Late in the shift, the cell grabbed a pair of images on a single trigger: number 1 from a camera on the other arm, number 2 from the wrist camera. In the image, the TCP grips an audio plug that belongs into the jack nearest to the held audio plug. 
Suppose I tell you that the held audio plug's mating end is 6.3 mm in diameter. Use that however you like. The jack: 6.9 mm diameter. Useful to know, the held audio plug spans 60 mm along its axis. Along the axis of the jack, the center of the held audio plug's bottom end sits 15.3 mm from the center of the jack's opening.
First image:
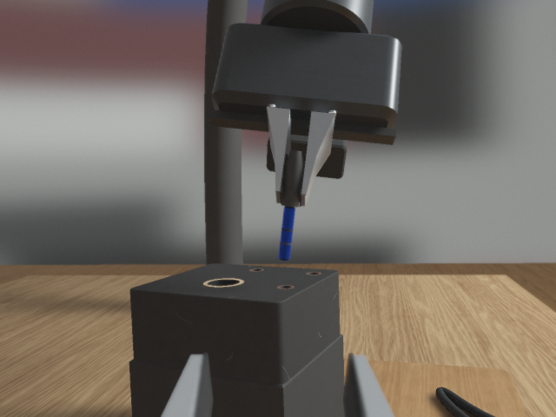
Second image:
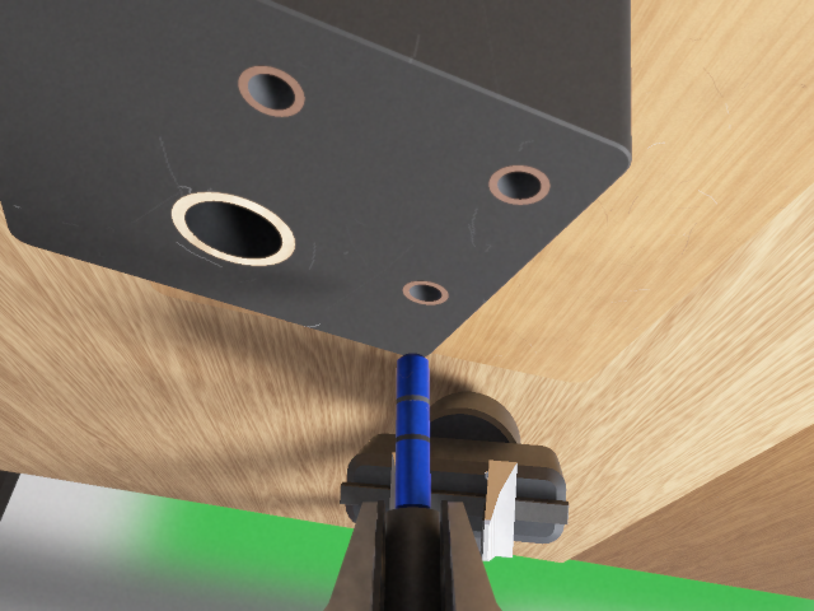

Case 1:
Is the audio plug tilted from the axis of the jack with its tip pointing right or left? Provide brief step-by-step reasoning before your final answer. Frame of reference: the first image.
Tip at [283, 259]
50 mm back along its center line: [294, 169]
If it were straight, that would be at [280, 169]
The difference has a component of 13.1 px right
At about 1.83 px/mm, that's 13.1 / 1.83 = 7.2 mm
Its rear end leans asin(7.2 / 50) = 8° that way, so its tip points left
Answer: Left
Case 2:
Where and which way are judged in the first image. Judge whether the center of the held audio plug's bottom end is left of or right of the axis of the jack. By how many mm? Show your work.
Tip at [283, 259], jack at [285, 287]
Gap along the axis ≈ 15.3 mm
Pushed straight in, it lands at [284, 287]
Its miss has a component of 0.8 px left
Scale that way ≈ 1.8 px/mm
Offset = 0.8 / 1.8 = 0.4 mm
Answer: Left, 0.4 mm
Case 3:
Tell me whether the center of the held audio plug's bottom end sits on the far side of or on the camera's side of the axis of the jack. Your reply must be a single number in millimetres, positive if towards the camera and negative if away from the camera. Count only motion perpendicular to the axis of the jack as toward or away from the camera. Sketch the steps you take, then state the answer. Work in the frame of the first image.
The first image: tip at [283, 259], jack at [285, 287]
The second image: tip at [412, 357], jack at [425, 293]
Let g be the gap along the axis, d the offset away from the first image's camera, and s the offset to the right in the first image
s ≈ -0.4 mm
In the first image it looks 15.0 mm out along the axis: 0.98 g + 0.22 d = 15.0
In the second image it looks 13.0 mm out along the axis: 0.87 g - 0.49 d - 0.07 s = 13.0
Solving: g = 15.2 mm, d = 0.5 mm
Answer: -0.5
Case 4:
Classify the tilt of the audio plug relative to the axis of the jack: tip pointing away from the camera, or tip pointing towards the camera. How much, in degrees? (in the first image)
Away, 1°
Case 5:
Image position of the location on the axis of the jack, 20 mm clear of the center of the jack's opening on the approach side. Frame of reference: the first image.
[284, 251]
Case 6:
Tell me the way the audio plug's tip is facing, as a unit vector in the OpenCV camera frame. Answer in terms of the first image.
[-0.11, 0.99, 0.09]
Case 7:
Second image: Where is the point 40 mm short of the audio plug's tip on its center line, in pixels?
[412, 573]
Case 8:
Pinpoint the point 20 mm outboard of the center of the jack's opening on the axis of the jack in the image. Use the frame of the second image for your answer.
[411, 381]
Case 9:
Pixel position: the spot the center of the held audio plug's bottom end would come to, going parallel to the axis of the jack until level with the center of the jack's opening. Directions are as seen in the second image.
[423, 291]
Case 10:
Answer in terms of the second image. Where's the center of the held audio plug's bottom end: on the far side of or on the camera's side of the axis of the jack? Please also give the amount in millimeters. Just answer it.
Camera's side, 0.5 mm
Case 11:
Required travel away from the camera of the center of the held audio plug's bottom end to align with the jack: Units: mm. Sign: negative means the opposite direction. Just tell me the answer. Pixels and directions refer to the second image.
0.5
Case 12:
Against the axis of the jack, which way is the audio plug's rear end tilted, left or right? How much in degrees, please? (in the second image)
Right, 8°
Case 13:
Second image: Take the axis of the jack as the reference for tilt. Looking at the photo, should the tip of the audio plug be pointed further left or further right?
It should be pointed further right.
